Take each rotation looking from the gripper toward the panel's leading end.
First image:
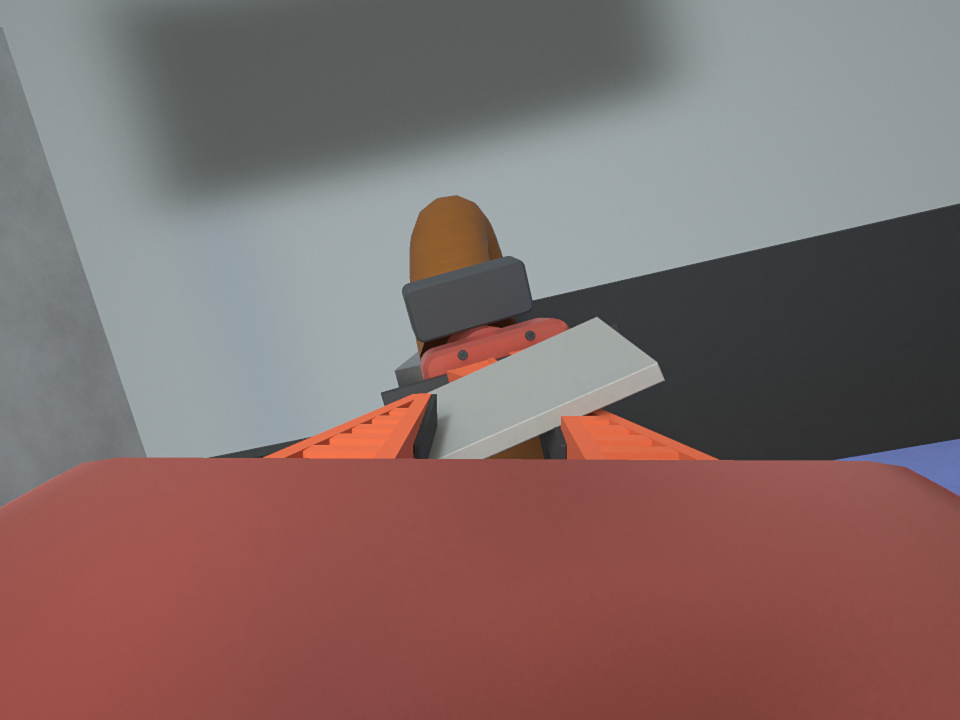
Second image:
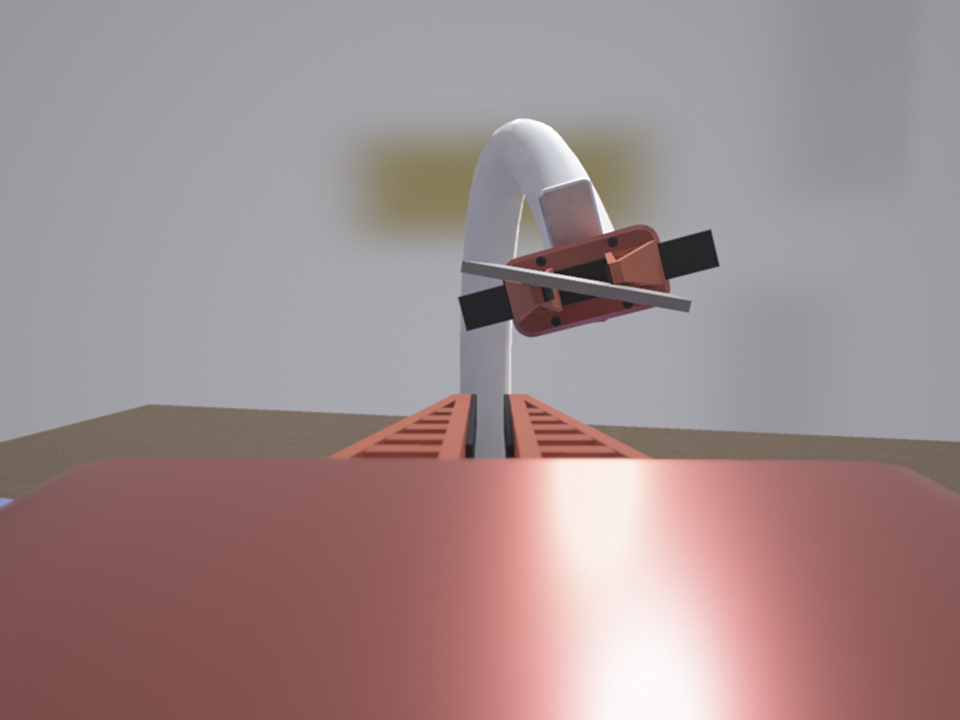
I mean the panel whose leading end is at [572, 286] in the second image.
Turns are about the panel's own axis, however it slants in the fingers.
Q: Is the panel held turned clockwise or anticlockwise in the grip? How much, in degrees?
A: 25° anticlockwise
